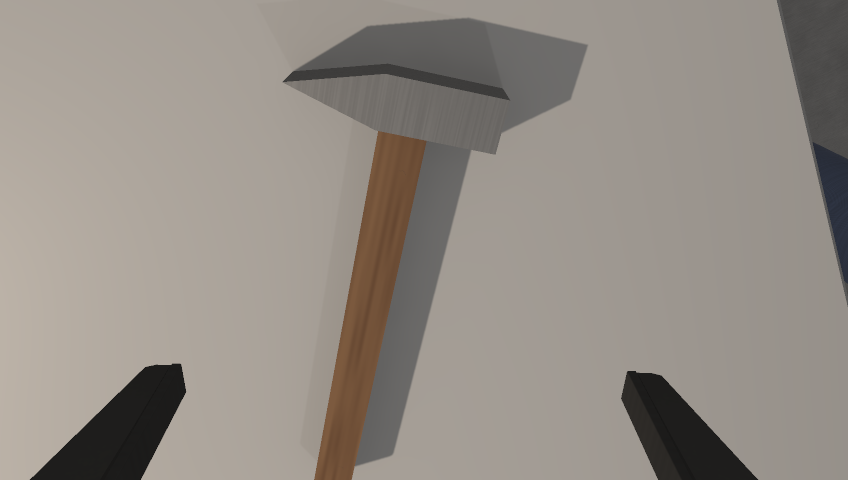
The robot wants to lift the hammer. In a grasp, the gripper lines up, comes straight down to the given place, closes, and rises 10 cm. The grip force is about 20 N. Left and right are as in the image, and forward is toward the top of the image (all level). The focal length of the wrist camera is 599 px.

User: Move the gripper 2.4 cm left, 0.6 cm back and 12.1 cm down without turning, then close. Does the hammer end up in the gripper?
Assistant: No

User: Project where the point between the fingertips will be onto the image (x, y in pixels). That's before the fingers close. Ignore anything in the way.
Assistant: (345, 182)

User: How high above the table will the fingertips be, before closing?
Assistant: 2.5 cm

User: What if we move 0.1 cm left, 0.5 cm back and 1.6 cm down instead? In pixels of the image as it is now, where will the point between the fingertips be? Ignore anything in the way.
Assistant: (403, 348)

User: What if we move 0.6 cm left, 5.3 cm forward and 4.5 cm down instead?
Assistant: (379, 44)

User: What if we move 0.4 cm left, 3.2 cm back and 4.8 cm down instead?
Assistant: (395, 359)

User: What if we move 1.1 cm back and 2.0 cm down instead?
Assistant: (407, 361)

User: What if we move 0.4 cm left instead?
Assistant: (382, 380)
